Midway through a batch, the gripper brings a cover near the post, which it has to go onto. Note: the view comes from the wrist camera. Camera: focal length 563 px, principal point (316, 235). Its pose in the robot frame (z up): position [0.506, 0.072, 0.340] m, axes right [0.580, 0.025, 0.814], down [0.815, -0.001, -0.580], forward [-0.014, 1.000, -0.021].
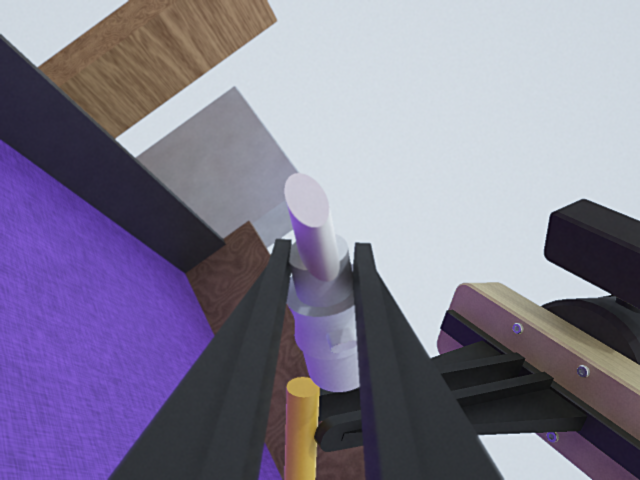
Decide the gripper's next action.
Tilt the cover's back end 11° right and 15° to the far side, pivoting on its leading end. Shift the cover 11.0 mm left and 9.6 mm to the far side. Then guide it straight on.
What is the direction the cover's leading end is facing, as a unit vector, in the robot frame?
[0.74, 0.58, -0.34]
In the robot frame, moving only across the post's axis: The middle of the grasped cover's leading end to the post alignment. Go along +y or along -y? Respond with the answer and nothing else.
+y
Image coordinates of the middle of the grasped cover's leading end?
(341, 365)
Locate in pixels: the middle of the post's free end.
(303, 386)
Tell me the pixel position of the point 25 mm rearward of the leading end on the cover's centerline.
(327, 299)
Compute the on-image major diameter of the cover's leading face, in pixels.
68
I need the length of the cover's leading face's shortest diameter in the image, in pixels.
52
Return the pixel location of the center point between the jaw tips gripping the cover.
(322, 254)
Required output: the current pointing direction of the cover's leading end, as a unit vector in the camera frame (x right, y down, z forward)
[0.17, 0.80, 0.57]
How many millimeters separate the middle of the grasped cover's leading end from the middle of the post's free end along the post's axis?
15.1 mm
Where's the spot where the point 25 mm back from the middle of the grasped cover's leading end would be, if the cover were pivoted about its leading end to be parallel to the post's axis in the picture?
(346, 285)
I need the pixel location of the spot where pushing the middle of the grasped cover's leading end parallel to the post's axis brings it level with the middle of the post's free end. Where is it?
(338, 409)
